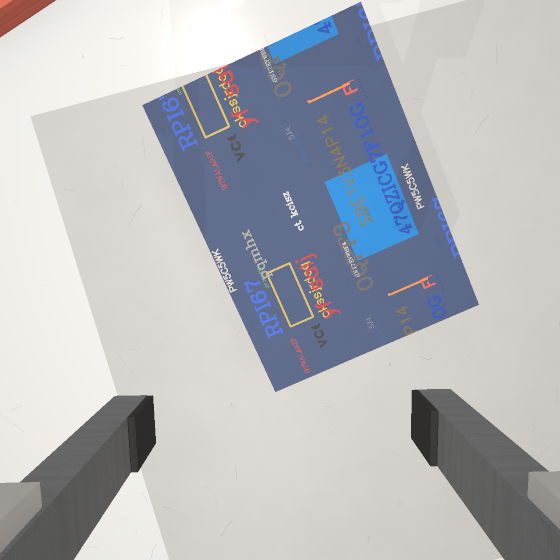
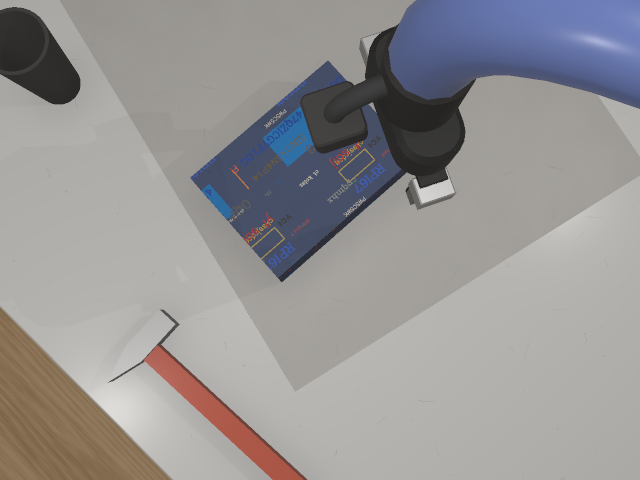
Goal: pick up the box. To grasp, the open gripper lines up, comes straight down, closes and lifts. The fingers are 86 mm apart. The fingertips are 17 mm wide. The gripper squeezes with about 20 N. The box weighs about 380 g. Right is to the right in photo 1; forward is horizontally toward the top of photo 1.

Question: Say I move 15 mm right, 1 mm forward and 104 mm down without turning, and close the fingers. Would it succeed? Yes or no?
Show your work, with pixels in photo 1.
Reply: Open fingertips: (237, 335) and (370, 332)
Their height above the table: 45 mm
Way in: a finger hits the box at (384, 320).
Answer: No

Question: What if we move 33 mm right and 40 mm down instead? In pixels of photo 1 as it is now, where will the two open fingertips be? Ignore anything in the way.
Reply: (259, 374) and (448, 370)

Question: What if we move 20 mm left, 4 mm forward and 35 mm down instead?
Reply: (138, 370) and (334, 366)

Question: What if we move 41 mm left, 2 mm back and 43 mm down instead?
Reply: (100, 376) and (285, 372)
